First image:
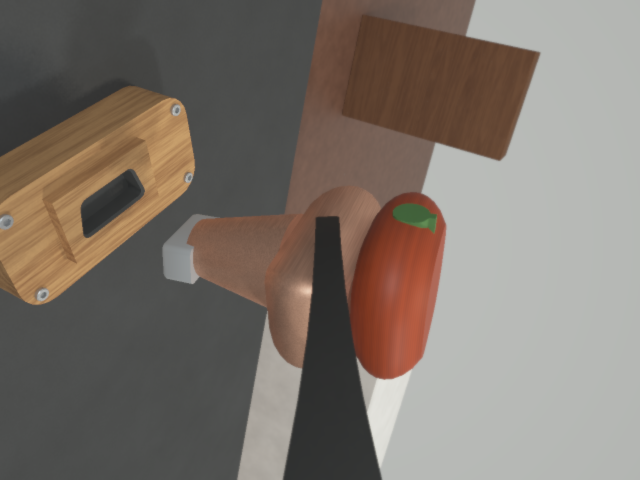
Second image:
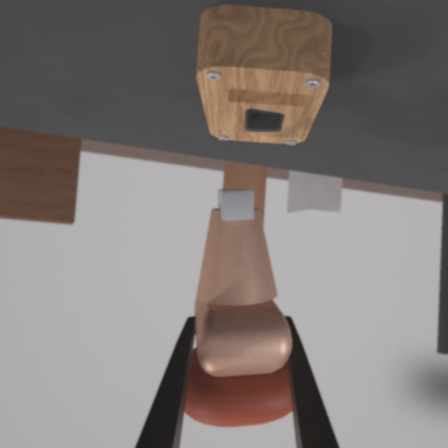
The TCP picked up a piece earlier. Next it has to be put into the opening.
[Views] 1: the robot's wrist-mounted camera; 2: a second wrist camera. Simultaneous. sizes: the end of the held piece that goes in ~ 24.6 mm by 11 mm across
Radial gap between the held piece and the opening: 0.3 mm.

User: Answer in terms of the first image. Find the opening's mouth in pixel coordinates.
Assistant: [112, 200]
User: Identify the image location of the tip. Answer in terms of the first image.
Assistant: [181, 242]
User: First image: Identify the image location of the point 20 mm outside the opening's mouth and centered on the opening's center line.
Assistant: [161, 221]
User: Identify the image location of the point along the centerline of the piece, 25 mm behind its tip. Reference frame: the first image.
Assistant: [254, 256]
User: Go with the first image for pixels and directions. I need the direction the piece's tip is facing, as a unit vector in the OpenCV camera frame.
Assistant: [-0.95, -0.16, 0.27]
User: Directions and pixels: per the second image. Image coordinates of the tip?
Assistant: [234, 189]
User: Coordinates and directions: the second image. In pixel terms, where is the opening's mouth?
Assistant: [264, 121]
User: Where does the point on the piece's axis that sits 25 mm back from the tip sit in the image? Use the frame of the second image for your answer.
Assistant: [236, 260]
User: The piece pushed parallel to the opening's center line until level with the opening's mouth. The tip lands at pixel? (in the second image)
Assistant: [239, 122]
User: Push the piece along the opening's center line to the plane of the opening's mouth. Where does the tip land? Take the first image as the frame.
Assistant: [123, 217]
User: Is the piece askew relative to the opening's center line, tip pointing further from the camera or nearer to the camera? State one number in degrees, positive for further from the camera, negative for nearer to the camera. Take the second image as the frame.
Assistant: -11
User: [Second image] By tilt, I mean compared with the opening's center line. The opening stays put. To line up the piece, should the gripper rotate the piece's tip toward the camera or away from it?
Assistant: Rotate the tip 11° away from the camera.
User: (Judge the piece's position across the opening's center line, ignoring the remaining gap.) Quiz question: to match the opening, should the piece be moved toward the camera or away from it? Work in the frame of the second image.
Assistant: Toward it
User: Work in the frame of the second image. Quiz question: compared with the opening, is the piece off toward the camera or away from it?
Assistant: Away from it
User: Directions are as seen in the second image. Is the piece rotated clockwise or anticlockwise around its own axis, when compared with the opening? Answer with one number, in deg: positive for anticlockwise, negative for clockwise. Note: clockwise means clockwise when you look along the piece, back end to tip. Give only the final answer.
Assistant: -7
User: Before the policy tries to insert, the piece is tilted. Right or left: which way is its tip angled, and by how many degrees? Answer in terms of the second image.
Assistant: Left, 5 degrees
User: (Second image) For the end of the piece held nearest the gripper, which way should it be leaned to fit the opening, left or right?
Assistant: left
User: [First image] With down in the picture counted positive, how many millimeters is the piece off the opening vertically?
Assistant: 3.5 mm
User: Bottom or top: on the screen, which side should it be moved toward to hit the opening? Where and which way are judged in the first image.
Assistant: top
